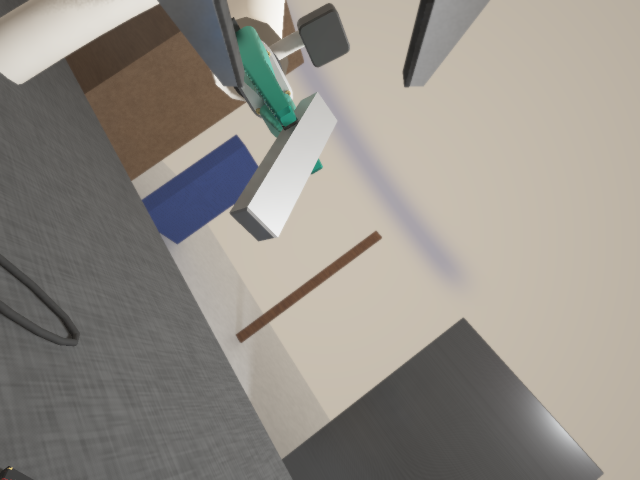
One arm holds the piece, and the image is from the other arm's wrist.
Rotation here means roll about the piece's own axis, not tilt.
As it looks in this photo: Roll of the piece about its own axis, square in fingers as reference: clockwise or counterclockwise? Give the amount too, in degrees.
Counterclockwise, 11°
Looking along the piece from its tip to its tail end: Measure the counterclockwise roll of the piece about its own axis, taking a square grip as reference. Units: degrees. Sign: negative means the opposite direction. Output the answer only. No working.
11
